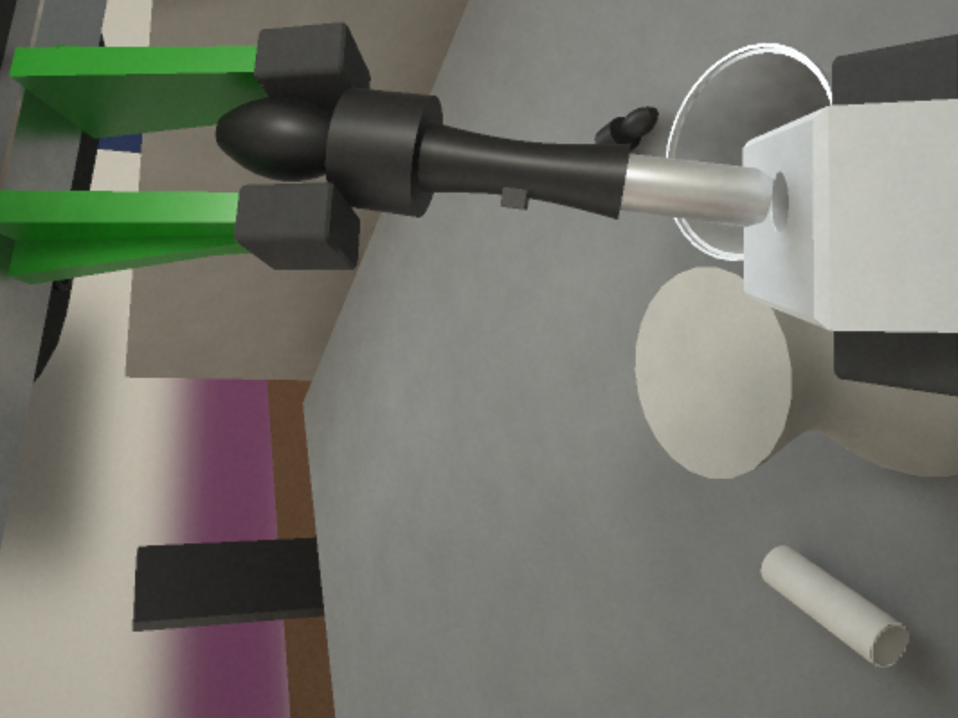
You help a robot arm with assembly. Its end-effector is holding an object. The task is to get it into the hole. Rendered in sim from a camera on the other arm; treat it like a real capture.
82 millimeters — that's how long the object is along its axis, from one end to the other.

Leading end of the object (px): (766, 199)
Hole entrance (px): (779, 202)
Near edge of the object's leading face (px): (771, 199)
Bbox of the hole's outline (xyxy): [770, 172, 788, 232]
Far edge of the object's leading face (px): (761, 200)
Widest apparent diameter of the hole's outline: 61 px
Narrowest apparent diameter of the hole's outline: 17 px
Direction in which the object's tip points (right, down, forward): [0.94, 0.16, -0.30]
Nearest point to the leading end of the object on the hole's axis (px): (759, 203)
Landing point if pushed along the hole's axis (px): (786, 199)

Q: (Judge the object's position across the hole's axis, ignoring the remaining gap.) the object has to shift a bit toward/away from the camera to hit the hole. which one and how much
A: away, 4 mm

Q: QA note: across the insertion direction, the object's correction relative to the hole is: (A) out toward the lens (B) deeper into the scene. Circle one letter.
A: B

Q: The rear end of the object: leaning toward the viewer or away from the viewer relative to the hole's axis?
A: Away

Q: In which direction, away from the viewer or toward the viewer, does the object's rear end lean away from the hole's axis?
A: Away

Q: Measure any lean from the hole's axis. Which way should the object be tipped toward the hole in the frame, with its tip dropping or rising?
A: rising

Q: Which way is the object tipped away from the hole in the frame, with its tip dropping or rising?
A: dropping
